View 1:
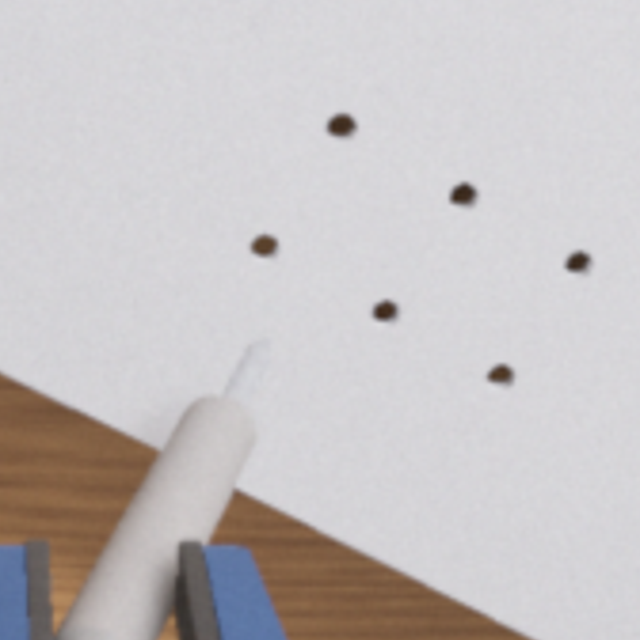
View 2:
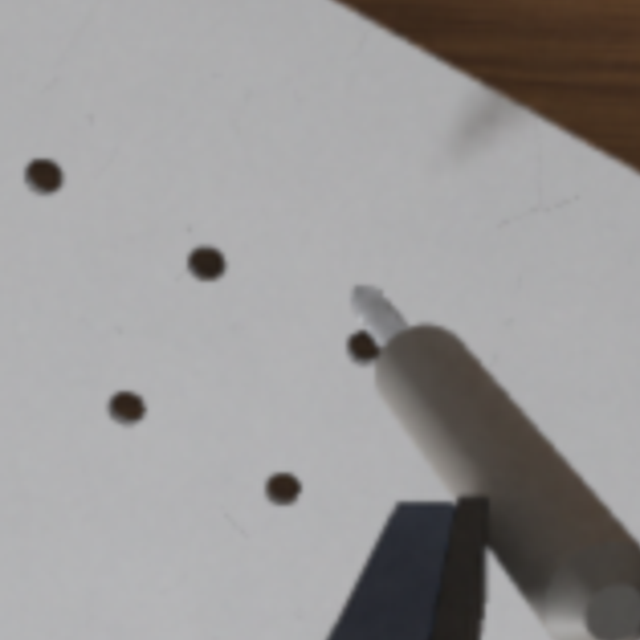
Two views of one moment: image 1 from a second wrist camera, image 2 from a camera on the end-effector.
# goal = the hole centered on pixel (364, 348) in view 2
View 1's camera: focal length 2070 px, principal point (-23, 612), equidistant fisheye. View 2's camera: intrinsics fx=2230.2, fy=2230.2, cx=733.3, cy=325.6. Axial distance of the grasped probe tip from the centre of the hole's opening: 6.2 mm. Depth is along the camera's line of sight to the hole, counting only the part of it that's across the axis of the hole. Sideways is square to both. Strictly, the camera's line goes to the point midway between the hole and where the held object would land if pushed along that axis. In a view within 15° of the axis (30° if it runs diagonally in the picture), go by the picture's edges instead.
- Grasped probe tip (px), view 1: (268, 338)
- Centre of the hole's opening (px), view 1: (264, 248)
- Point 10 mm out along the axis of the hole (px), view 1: (277, 284)
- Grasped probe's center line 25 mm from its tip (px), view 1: (211, 443)
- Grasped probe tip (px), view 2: (356, 287)
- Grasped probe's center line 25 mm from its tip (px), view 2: (432, 383)
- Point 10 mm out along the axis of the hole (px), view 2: (350, 387)
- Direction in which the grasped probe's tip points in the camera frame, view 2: [-0.37, -0.29, 0.88]
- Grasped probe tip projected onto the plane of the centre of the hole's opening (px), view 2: (364, 265)
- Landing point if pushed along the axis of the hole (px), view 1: (260, 314)

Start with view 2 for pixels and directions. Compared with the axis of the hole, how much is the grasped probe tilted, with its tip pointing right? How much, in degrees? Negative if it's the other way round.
-18

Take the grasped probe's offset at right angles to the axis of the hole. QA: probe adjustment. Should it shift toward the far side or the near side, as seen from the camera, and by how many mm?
Far side, 6.9 mm

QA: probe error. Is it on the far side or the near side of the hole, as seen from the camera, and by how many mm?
Near side, 6.9 mm

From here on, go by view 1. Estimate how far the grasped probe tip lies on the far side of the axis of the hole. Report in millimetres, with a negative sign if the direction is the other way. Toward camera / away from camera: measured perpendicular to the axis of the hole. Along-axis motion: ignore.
6.8

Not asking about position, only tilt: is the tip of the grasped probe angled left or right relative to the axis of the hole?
Right

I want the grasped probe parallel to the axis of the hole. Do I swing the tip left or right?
Left
